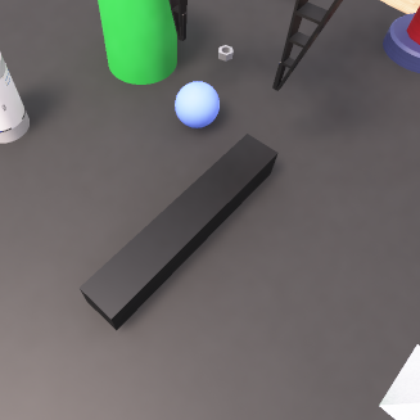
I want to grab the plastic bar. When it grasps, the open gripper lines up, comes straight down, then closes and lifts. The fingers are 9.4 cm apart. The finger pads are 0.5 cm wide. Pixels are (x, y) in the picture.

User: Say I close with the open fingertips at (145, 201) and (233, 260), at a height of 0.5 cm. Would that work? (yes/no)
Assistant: yes
